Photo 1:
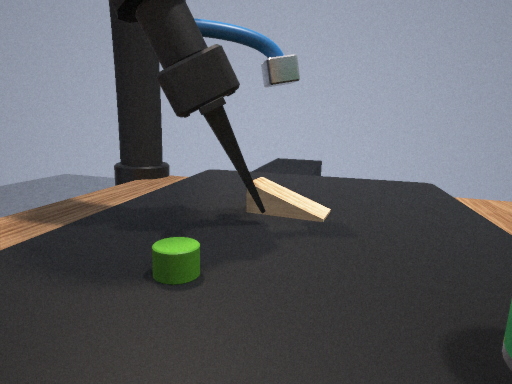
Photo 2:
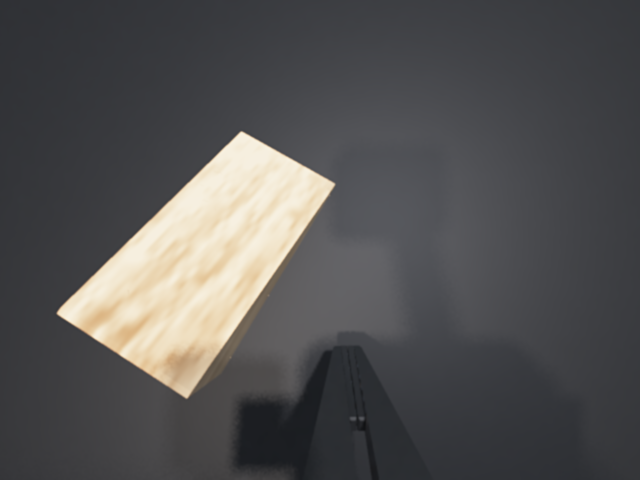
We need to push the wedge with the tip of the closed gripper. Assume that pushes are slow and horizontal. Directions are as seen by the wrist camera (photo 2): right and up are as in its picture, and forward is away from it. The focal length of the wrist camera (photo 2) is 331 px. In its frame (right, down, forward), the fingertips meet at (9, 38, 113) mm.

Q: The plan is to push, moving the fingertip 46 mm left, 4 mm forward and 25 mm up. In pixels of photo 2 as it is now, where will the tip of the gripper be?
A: (216, 274)

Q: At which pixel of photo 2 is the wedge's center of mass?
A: (207, 268)

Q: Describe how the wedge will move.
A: It slides along with almost no turn.

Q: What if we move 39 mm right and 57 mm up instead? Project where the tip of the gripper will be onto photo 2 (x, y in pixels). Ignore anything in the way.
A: (460, 184)

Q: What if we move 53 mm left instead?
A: (192, 350)

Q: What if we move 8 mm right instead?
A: (370, 350)

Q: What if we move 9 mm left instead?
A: (320, 350)
